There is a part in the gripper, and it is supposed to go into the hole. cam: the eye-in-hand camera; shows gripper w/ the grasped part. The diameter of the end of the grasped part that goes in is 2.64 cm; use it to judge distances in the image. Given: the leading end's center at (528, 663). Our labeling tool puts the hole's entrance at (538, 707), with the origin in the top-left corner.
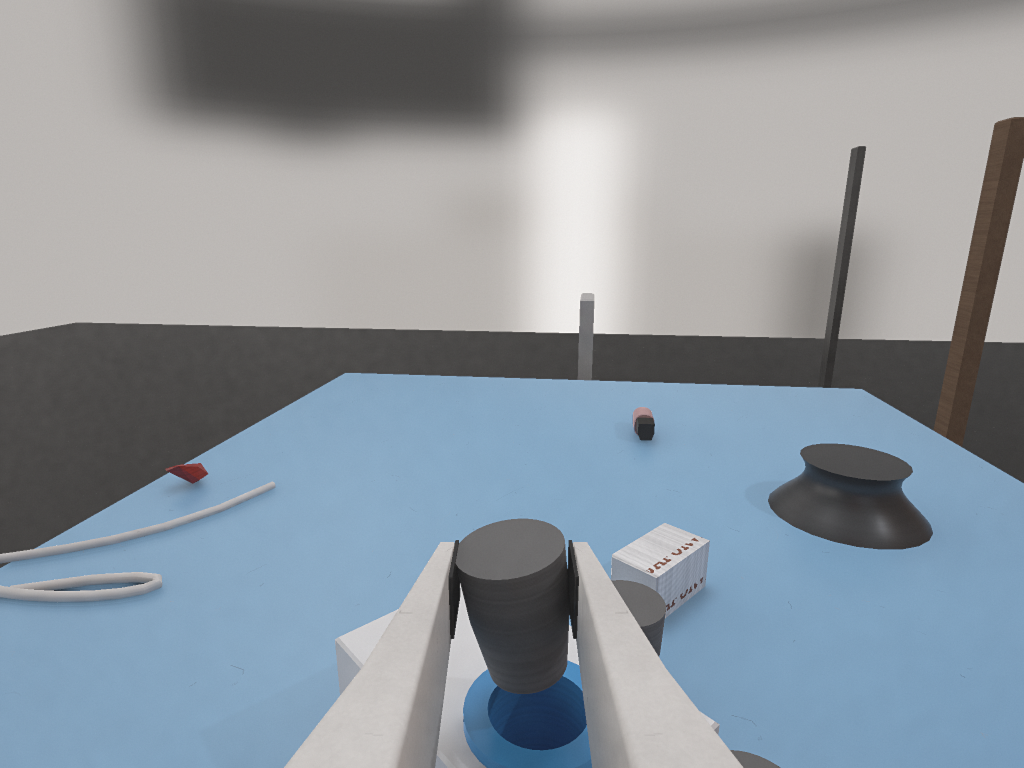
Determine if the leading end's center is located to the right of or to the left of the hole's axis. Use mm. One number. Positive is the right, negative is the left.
-3
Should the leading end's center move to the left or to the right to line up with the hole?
right
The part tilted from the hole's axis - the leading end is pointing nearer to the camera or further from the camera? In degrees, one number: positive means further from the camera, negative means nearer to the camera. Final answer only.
1.3
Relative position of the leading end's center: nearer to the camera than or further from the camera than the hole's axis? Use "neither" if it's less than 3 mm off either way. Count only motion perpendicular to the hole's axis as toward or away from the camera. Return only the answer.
further
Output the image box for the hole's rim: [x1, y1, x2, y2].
[487, 670, 589, 750]
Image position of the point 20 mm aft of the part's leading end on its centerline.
(517, 599)
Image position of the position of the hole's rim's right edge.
(589, 708)
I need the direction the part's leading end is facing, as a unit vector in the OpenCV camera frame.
[0.14, 0.95, 0.28]
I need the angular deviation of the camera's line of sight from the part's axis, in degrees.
49.3
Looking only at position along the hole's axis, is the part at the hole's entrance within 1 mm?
no
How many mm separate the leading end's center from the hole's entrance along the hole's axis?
11 mm
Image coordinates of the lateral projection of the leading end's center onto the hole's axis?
(538, 673)
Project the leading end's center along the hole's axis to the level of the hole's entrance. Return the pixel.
(528, 696)
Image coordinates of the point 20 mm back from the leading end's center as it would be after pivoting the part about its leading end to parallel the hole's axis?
(528, 598)
